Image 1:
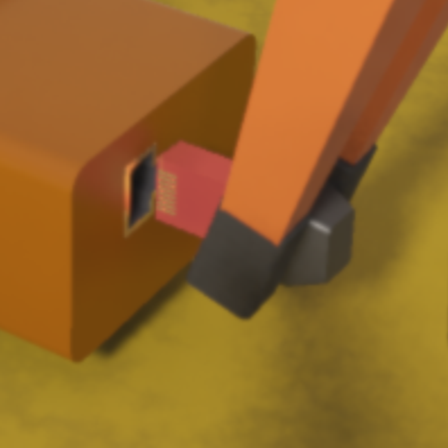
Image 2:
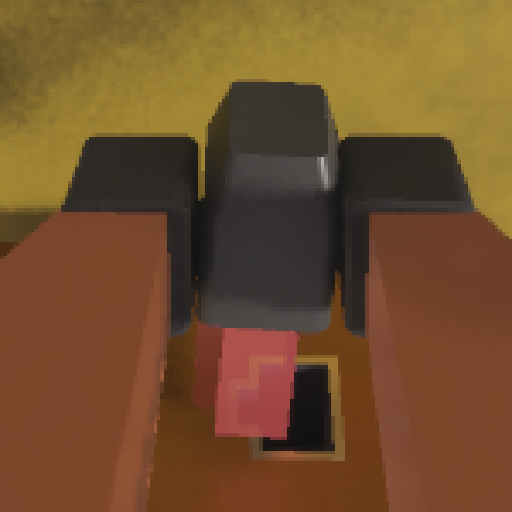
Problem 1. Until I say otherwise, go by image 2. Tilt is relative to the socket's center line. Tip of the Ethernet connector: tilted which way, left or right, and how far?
3° to the left

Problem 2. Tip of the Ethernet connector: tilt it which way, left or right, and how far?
3° to the right

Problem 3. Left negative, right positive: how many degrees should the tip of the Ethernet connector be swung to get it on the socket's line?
3°

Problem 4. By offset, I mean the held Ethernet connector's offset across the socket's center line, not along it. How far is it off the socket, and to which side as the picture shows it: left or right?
4.3 mm to the left

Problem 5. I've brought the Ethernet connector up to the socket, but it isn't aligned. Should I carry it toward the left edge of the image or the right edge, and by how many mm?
The right edge, 4.3 mm

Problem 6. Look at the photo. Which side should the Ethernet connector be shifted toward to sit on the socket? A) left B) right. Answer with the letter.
B

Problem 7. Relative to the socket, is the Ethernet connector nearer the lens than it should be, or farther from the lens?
Nearer

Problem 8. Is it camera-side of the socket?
Yes.

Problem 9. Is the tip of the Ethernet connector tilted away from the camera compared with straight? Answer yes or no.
yes
